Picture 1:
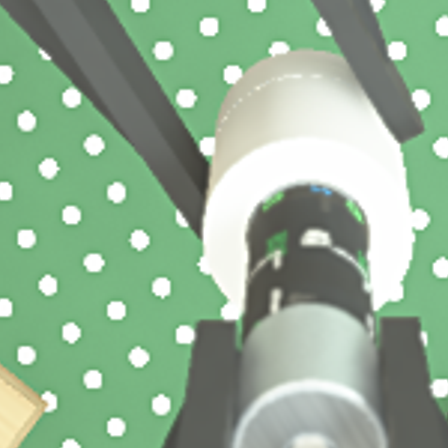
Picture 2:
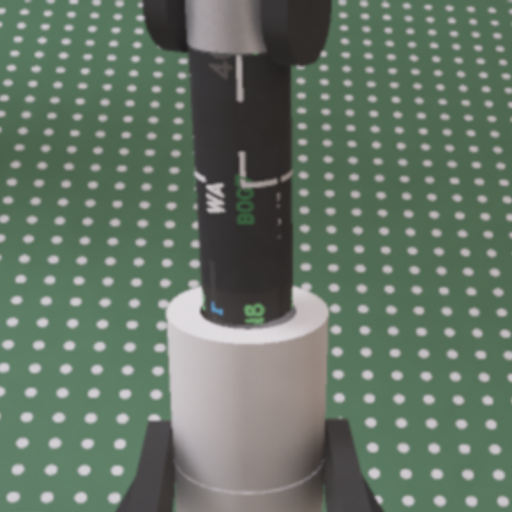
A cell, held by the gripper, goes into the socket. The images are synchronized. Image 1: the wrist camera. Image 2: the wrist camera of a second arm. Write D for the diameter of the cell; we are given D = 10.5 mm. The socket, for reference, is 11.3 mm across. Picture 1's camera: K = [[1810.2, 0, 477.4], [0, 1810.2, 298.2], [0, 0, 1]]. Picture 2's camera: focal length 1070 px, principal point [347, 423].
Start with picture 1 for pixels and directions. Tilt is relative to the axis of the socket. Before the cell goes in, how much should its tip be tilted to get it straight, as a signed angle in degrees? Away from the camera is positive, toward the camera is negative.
-3°
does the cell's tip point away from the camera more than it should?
yes
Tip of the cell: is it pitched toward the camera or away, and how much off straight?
Away, 3°
